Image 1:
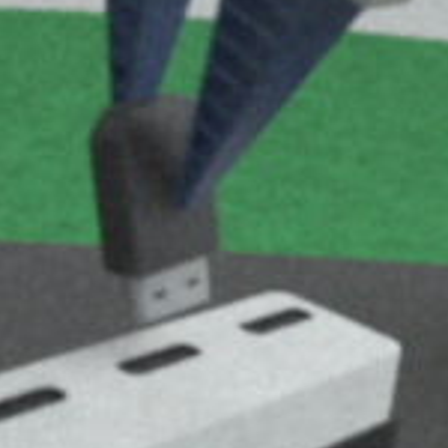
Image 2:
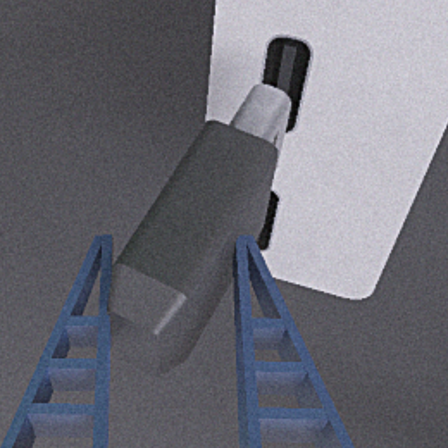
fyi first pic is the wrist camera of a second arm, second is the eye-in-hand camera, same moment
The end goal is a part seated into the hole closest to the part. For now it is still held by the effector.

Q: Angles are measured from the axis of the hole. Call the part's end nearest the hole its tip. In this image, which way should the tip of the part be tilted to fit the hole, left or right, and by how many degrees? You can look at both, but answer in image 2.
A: Left, 8.6 degrees
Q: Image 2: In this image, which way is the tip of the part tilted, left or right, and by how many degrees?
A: Right, 8.6 degrees
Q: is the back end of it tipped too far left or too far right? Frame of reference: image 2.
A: left
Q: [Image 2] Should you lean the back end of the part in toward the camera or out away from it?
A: toward
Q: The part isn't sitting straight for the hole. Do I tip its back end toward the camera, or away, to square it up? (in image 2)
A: Toward
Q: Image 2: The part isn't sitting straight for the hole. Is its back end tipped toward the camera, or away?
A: Away
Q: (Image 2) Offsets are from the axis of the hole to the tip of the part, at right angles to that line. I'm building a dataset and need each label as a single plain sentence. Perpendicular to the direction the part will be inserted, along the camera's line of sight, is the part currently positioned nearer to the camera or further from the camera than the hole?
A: It is positioned nearer to the camera.
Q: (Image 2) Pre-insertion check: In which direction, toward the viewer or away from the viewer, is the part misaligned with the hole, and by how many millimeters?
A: Toward the viewer, 1.2 mm
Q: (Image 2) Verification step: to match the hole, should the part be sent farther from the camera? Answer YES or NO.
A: YES
